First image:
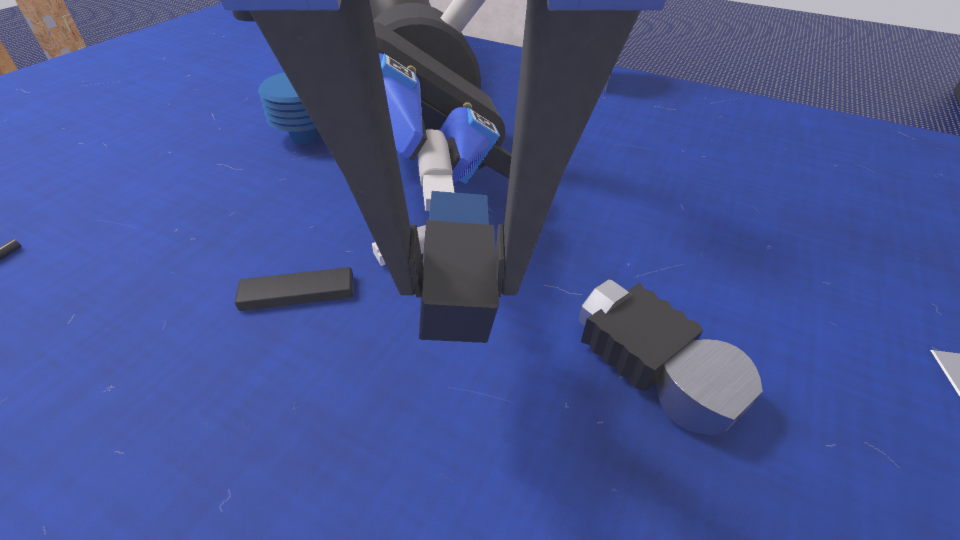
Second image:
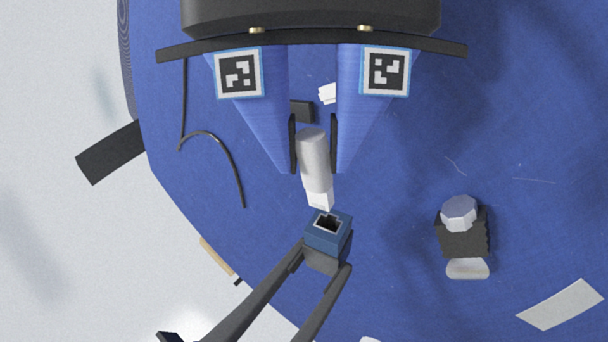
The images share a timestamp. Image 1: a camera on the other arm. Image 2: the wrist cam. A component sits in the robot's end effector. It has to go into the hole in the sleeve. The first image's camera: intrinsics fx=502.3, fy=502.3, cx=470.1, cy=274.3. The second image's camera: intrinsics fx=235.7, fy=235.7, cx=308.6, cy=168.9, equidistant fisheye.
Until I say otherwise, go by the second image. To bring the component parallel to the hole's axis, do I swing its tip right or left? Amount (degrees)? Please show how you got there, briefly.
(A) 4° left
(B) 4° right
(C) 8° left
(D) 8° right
Tip at (322, 204)
30 mm back along its center line: (314, 160)
If it were straight, that would be at (319, 163)
The difference has a component of 5.2 px left
At about 2.3 px/mm, that's 5.2 / 2.3 = 2.3 mm
Its rear end leans asin(2.3 / 30) = 4° that way, so its tip points right
Answer: A

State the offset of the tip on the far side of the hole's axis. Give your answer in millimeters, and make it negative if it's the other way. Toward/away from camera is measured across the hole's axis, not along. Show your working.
The second image: tip at (322, 204), hole at (328, 223)
The first image: tip at (440, 205), hole at (456, 211)
Let g be the gap along the axis, d the offset away from the second image's camera, and s the offset to the right in the second image
s ≈ -2.9 mm
In the second image it looks 10.2 mm out along the axis: 0.51 g + 0.86 d + 0.02 s = 10.2
In the first image it looks 2.4 mm out along the axis: 0.71 g - 0.59 d - 0.39 s = 2.4
Solving: g = 7.8 mm, d = 7.3 mm
Answer: 7.3

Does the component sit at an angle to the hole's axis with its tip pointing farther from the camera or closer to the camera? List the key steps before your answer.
Tip at (322, 204)
30 mm back along its center line: (314, 160)
If it were straight, that would be at (319, 163)
The difference has a component of 4.2 px farther from the camera
At about 1.6 px/mm, that's 4.2 / 1.6 = 2.6 mm
Its rear end leans asin(2.6 / 30) = 5° that way, so its tip points closer to the camera
Answer: closer
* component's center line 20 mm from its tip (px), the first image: (435, 173)
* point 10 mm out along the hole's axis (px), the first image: (456, 193)
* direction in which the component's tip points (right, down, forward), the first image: [0.13, 0.77, -0.63]
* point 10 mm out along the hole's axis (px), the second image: (328, 213)
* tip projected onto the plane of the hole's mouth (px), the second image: (322, 212)
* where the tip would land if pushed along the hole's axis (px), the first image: (439, 219)
